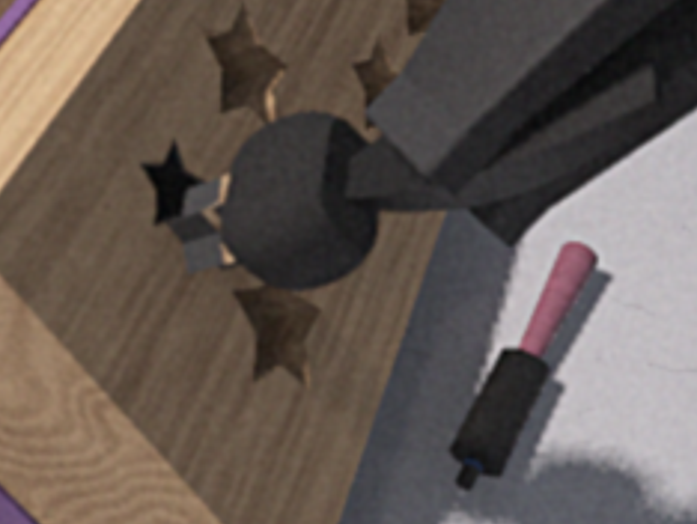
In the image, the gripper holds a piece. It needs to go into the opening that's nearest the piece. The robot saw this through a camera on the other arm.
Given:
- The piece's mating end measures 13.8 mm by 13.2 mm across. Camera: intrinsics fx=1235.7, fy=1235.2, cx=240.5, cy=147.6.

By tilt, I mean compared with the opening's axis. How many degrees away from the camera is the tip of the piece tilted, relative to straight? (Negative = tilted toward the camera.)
-1.8°
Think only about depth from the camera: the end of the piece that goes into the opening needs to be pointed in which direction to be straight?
Away from the camera
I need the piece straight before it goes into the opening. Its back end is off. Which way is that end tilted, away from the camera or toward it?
Away from the camera.
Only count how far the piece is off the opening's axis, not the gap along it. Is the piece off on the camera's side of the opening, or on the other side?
the other side
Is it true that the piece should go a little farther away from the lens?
No
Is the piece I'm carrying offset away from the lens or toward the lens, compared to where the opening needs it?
It's offset away from the lens.
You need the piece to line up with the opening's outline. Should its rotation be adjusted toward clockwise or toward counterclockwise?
It should be adjusted toward clockwise.
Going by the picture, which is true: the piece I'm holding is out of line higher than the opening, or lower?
lower
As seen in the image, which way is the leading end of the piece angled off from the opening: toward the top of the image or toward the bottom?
bottom
